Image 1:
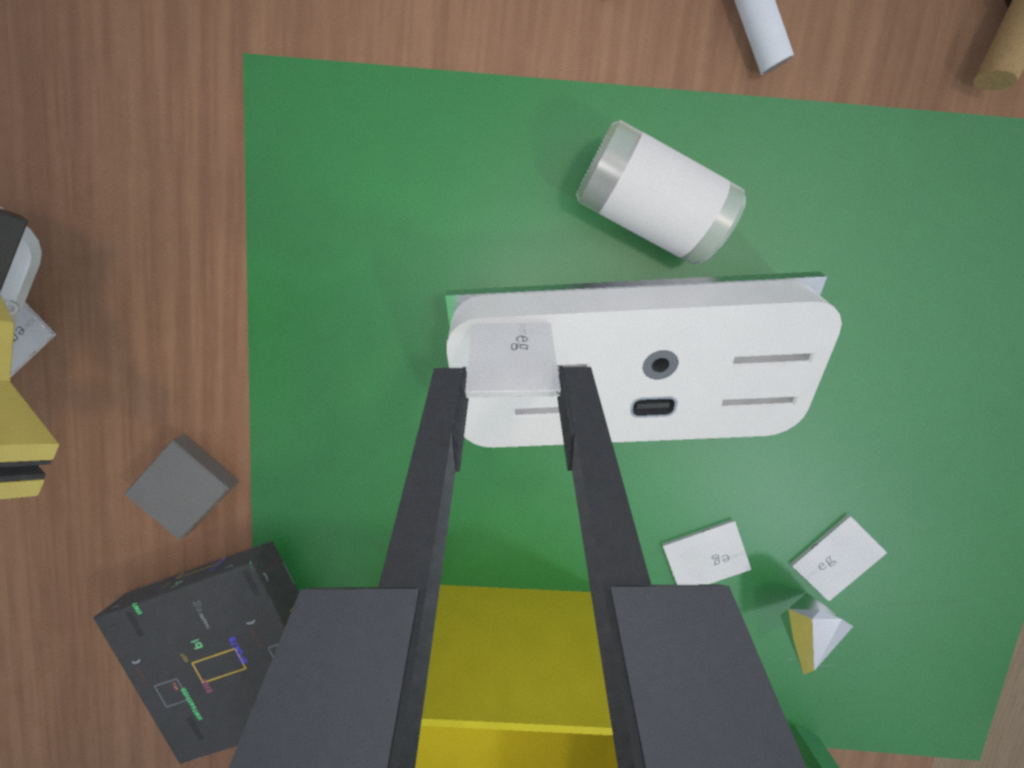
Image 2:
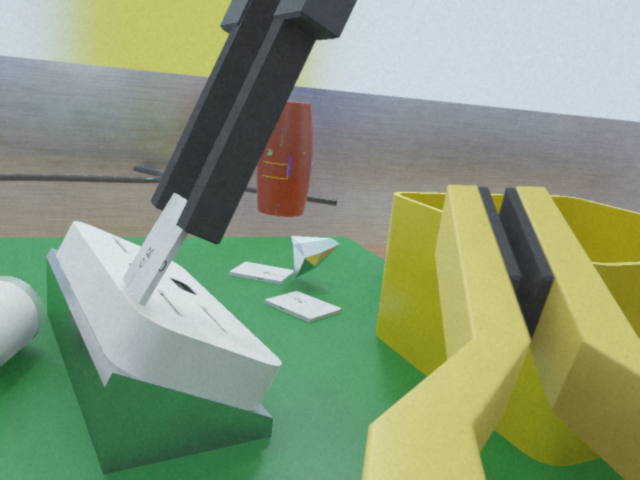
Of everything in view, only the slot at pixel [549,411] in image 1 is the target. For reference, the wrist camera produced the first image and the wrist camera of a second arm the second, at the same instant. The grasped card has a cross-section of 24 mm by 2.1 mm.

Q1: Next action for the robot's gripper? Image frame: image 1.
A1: Tilt the grasped card's rear end 4° nearer to the camera, pivoting on its leading end. Turn it 2° anticlockwise, as seen from its rear end. Move the grasped card 0.0104 m to the right and 0.0363 m further from the camera. Then push it straight in.
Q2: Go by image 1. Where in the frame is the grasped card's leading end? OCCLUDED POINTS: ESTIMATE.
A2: (511,325)
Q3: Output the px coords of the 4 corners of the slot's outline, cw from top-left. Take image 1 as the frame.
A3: (514,410), (585,407), (584,413), (514,416)
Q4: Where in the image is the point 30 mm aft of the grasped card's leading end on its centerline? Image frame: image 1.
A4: (512,389)
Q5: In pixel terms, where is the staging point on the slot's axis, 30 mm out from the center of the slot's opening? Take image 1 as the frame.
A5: (557,475)
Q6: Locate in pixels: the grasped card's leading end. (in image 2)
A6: (132,292)
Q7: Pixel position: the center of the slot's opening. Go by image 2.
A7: (215,319)
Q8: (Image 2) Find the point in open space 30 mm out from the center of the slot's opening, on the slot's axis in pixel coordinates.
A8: (255,243)
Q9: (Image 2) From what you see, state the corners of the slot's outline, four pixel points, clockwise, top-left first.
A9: (200,305), (206,308), (232,334), (225,331)
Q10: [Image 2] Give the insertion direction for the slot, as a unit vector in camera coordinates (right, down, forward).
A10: [-0.46, 0.89, -0.01]
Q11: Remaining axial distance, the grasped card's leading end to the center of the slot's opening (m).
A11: 0.0014 m
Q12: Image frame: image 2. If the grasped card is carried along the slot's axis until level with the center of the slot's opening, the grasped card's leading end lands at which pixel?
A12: (130,296)
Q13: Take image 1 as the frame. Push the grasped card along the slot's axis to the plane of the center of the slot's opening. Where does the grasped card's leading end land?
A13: (511,323)
